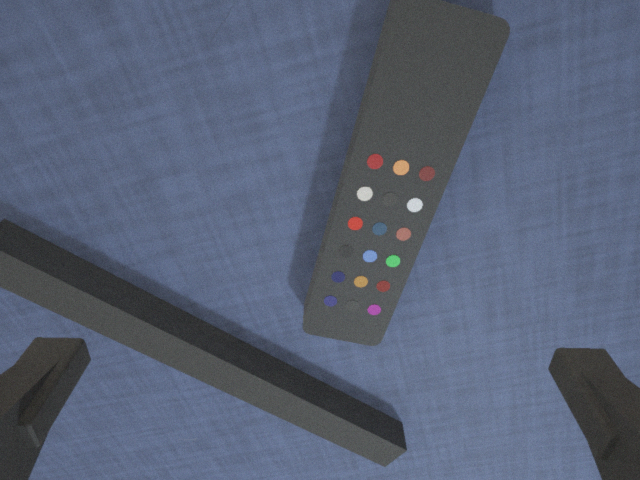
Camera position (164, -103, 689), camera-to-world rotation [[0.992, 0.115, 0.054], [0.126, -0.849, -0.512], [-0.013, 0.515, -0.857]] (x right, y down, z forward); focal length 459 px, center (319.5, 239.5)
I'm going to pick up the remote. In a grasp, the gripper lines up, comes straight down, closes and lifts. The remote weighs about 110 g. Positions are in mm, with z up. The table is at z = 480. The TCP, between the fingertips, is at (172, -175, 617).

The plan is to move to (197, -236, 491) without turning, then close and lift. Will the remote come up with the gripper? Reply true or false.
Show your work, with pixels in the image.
Open fingertips: (260, 265) and (450, 269)
Their height above the table: 11 mm
Way in: clear.
The fingers overlap it by 8 mm from their tips.
Width at the pads: 47 mm
Once gripped, the pads press on it about 15° from head-on.
Weight: about 110 g
Center of mass: (385, 198), 41 mm horizontally from the middle of where it's gripped
The pads can hold that.
Answer: true

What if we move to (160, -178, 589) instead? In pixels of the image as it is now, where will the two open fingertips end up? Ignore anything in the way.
(91, 279) and (458, 286)

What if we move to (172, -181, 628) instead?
(71, 409) and (563, 419)

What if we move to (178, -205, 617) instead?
(129, 440) and (526, 448)

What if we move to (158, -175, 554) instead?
(132, 207) and (431, 213)

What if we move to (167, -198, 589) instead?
(124, 336) and (463, 343)

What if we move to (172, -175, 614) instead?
(95, 338) and (544, 347)
